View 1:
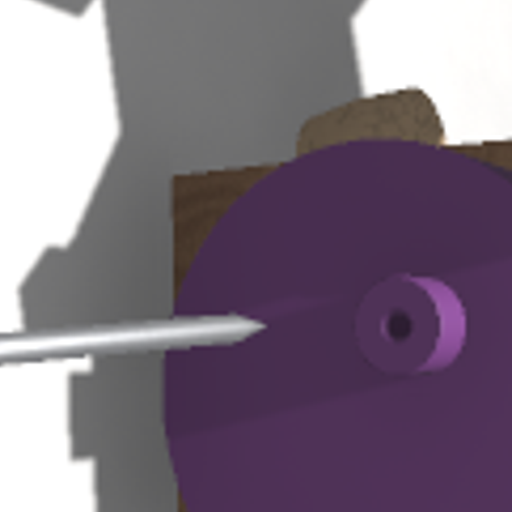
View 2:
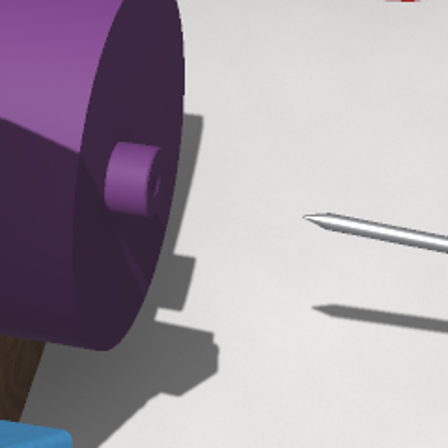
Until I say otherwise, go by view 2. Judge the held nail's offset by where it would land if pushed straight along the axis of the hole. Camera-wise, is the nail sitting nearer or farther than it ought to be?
farther

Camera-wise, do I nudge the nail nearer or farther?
nearer

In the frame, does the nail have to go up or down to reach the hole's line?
It has to go up in the frame.

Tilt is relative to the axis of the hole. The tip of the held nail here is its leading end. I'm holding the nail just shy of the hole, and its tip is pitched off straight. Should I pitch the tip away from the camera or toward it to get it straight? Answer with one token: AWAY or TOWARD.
AWAY

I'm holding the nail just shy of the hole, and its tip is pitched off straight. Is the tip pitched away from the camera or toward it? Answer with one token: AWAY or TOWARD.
TOWARD

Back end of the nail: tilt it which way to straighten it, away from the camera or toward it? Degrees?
Toward the camera, 10.2°

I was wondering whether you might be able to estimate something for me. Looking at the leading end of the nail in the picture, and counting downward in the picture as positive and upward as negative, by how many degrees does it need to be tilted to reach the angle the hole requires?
+2.9°

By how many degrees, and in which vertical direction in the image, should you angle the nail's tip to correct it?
2.9° down

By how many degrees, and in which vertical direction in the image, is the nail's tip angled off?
2.9° up
